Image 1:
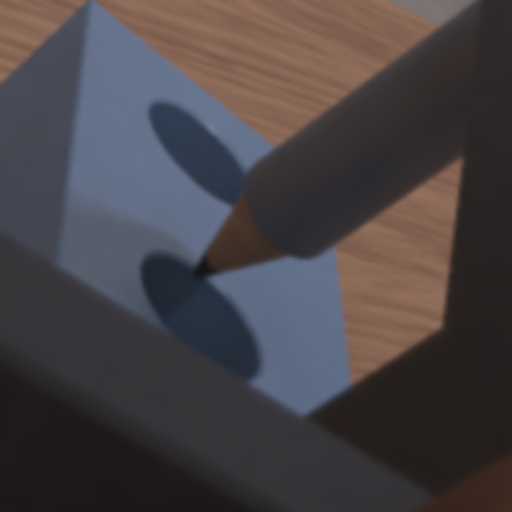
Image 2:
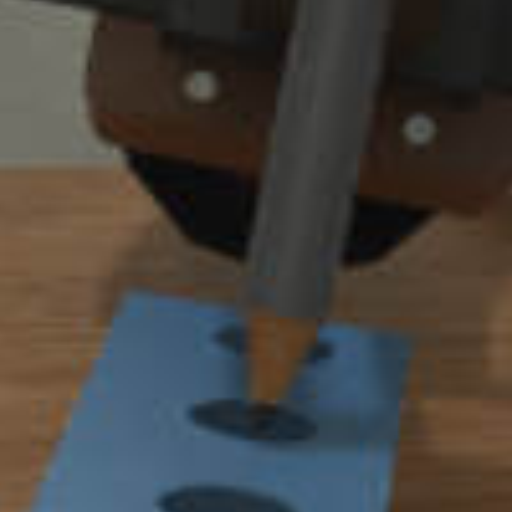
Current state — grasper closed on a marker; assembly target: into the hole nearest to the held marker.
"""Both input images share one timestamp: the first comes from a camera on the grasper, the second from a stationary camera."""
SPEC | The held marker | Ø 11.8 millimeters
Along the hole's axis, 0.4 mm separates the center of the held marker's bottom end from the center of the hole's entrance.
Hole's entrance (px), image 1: [203, 315]
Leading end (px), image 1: [196, 274]
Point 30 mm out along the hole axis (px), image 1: [410, 123]
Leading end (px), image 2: [260, 433]
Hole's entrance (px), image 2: [253, 419]
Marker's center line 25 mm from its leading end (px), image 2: [297, 240]
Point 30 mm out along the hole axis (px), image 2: [285, 196]
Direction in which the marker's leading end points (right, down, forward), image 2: [-0.19, 0.98, 0.01]
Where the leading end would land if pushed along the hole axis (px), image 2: [259, 435]
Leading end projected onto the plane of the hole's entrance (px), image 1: [194, 276]

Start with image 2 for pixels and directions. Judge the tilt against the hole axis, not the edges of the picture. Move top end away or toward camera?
toward

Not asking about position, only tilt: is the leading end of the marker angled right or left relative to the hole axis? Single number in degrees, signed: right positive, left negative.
-3

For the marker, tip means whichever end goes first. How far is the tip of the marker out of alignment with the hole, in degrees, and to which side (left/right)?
3 degrees, left

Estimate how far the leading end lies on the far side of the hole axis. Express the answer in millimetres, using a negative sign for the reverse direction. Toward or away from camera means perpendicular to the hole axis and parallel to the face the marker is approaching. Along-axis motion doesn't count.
-6.2

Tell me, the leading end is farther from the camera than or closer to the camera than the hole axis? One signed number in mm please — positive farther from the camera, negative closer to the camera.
-6.2

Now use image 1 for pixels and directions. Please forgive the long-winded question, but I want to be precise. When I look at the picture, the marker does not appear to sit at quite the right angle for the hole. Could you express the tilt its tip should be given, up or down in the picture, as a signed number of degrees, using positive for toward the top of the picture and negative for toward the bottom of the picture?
-6°

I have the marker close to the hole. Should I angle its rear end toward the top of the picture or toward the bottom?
Top
